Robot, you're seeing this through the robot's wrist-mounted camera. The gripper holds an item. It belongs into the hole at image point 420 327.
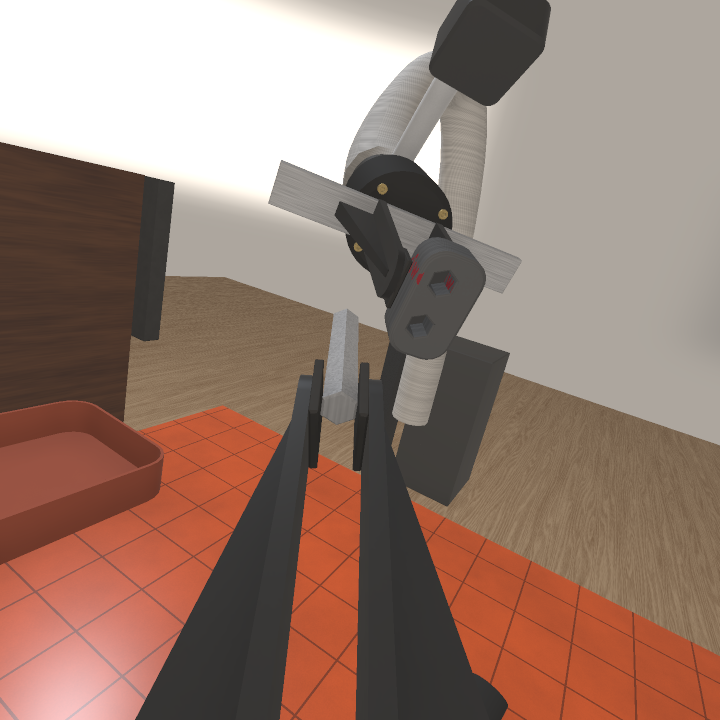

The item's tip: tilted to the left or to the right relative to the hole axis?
right

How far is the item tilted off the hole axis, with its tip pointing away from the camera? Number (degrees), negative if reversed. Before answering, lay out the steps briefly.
If it were straight, the item would be seen about 27° from end-on
It's seen about 22° from end-on
Its tail end leans 27 - 22 = 5° nearer to the camera, so its tip points further from the camera
=> 5

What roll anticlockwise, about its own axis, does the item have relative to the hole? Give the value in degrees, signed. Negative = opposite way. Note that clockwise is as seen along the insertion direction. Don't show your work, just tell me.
14

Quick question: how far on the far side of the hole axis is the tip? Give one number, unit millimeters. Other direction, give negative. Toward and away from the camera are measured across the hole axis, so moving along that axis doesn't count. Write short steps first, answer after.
Tip at (345, 321), hole at (420, 327)
Gap along the axis ≈ 16.3 mm
Pushed straight in, it lands at (343, 298)
Its miss has a component of 45.6 px nearer to the camera
Scale that way ≈ 2.59 px/mm
Offset = 45.6 / 2.59 = 17.6 mm
=> -17.6

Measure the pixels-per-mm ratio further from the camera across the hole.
2.5

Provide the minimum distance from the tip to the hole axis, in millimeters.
29.4
